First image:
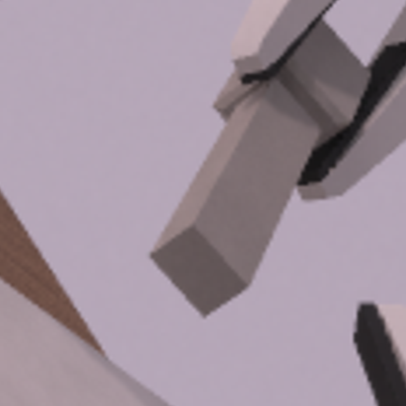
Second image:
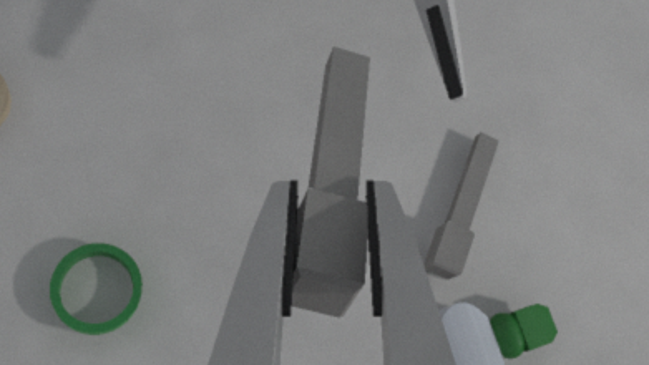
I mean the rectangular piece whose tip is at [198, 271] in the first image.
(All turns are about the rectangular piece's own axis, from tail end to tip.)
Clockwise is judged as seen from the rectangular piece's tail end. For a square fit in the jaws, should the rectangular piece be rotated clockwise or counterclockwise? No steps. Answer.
Counterclockwise
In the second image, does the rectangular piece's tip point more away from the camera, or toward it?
Away
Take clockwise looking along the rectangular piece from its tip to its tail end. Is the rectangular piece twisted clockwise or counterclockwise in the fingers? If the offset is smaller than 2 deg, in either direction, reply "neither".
Counterclockwise
